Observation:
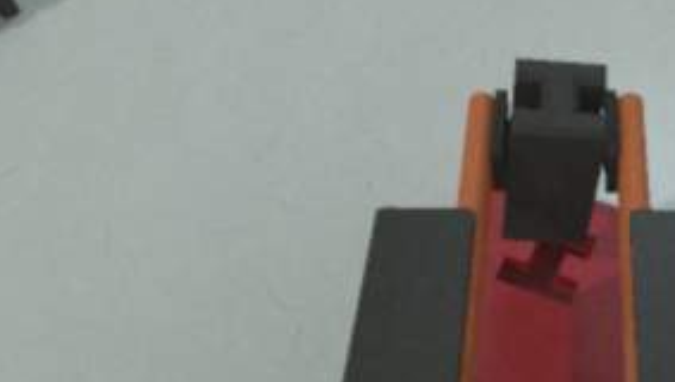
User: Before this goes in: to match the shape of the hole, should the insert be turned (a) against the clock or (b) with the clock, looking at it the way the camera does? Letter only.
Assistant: b
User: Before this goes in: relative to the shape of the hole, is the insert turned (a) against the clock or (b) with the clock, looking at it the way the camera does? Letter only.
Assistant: a
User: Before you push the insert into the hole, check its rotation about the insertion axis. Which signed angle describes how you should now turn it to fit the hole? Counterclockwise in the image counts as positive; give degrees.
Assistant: -21°
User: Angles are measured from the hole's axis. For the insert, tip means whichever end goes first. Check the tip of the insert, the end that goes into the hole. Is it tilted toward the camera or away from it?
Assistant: Away from it
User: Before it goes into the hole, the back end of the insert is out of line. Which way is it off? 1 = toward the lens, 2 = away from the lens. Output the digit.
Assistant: 1
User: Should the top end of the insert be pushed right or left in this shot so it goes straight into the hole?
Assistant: Left.
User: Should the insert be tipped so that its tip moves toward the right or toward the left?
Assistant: Its tip should move toward the right.
